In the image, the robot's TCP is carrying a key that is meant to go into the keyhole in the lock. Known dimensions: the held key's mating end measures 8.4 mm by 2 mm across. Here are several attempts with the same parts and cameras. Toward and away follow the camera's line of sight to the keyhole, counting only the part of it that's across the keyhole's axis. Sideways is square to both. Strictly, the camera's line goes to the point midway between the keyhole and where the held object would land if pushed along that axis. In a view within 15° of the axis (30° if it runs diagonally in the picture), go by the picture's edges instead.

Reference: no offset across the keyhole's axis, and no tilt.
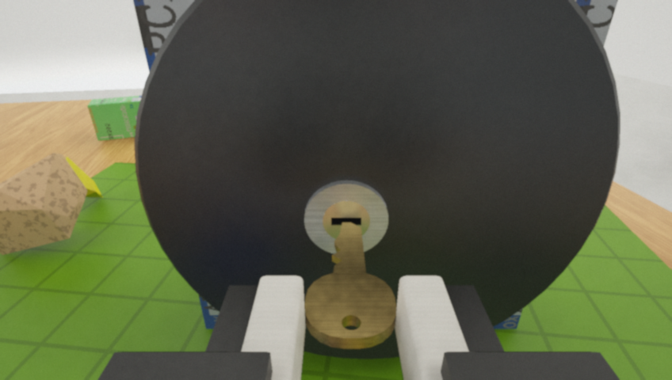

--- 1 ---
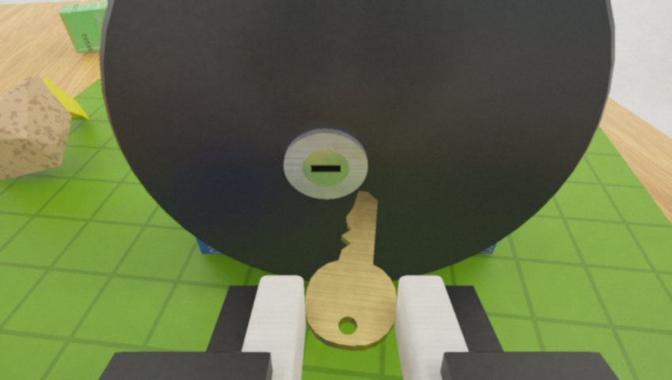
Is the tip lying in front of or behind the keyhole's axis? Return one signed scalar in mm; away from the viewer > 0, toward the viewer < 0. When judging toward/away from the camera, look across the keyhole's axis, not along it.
0
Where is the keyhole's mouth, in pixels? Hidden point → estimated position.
(325, 168)
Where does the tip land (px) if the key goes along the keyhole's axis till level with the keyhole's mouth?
(361, 167)
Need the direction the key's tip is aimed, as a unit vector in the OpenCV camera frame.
[0.13, -0.73, 0.68]

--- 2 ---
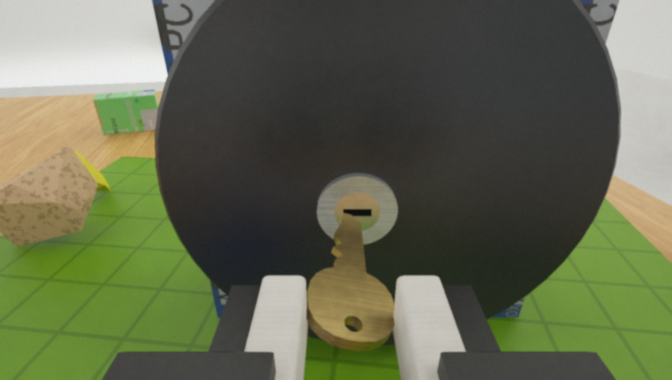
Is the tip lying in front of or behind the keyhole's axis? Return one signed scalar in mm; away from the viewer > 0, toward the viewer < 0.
-4
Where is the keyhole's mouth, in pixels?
(357, 212)
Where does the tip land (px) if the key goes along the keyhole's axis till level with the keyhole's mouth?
(345, 203)
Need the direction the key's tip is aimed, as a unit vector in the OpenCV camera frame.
[-0.01, -0.54, 0.84]

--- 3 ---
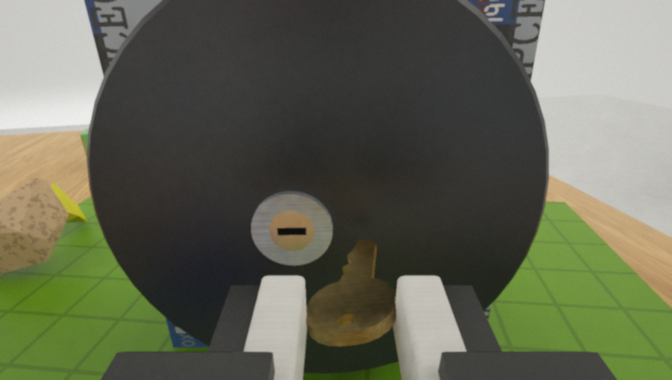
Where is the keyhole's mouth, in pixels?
(291, 231)
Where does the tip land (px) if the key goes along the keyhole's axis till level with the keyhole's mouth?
(361, 233)
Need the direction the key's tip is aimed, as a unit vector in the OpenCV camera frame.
[0.15, -0.32, 0.94]

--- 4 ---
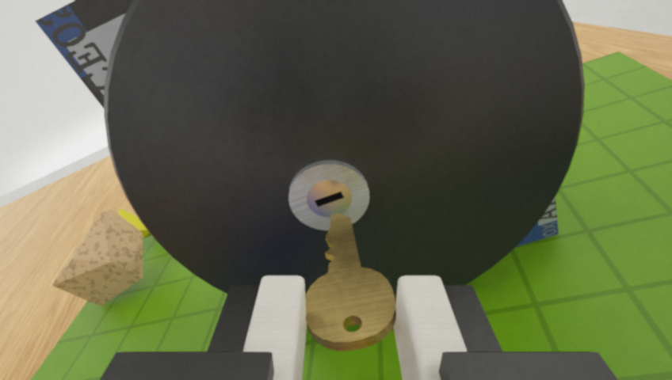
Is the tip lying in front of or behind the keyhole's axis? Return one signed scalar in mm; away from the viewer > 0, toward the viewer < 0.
0
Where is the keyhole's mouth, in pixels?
(329, 199)
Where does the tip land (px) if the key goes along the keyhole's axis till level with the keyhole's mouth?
(334, 197)
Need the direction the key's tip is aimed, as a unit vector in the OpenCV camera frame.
[-0.10, -0.54, 0.84]

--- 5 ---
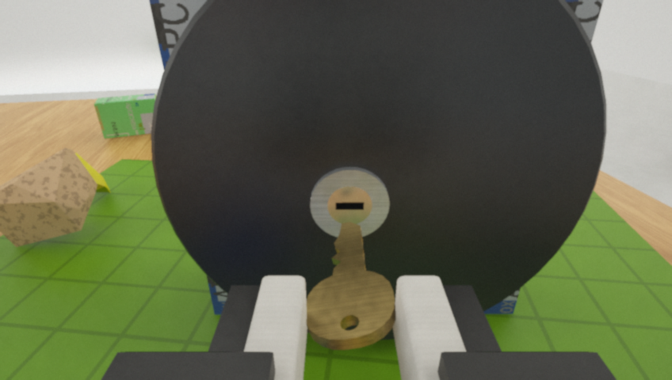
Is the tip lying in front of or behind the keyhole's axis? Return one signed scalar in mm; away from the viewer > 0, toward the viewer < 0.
0
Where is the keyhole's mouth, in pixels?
(349, 206)
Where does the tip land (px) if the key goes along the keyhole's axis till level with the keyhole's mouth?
(345, 207)
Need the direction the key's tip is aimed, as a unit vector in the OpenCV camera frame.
[0.00, -0.46, 0.89]

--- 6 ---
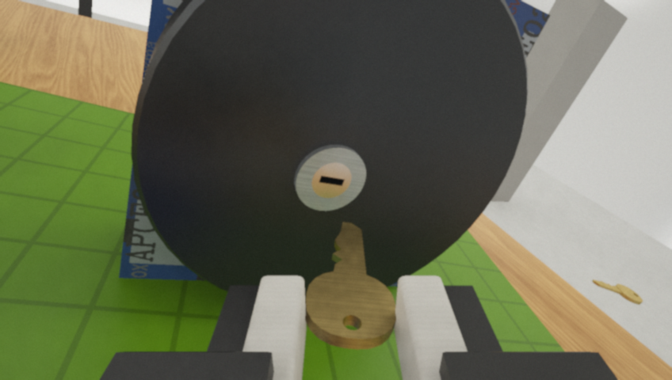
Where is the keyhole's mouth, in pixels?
(331, 180)
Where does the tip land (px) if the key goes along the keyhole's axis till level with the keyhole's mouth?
(324, 184)
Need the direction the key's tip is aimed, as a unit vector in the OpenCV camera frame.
[0.00, -0.46, 0.89]
